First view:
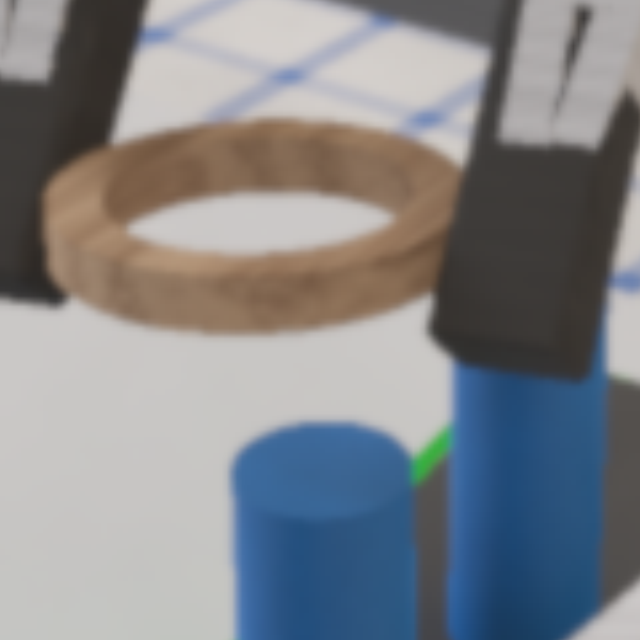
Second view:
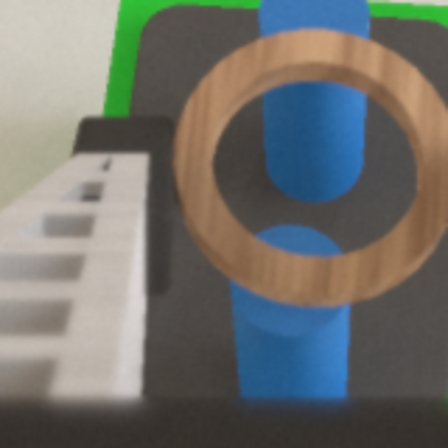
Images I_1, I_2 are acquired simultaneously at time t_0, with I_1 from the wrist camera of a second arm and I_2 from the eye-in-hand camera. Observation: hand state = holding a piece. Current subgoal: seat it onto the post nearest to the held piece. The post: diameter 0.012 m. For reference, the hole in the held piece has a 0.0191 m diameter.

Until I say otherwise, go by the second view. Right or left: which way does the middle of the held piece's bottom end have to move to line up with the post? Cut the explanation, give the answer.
left
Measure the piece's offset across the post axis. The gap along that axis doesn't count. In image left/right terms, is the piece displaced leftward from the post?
No
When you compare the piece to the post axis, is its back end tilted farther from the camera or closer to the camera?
closer
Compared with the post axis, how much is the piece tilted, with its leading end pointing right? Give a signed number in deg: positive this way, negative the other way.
-3.2
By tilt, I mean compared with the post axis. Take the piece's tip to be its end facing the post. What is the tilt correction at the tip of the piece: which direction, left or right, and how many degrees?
Right, 3.2°
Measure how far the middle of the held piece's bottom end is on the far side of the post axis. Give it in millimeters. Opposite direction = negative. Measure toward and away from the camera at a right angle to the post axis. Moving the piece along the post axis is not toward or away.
2.8
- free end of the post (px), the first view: (322, 468)
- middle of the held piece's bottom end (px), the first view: (263, 251)
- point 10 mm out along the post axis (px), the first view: (320, 338)
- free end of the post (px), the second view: (290, 279)
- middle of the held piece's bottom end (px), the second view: (314, 174)
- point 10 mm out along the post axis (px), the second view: (288, 236)
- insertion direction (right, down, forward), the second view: [0.05, 0.53, 0.85]
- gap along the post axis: 17.4 mm
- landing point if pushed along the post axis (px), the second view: (314, 253)
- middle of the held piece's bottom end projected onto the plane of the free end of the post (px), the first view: (269, 482)
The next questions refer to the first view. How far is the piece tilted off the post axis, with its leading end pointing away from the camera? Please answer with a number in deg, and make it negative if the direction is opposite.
-5.6
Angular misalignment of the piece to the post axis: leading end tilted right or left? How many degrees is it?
0.9 deg right
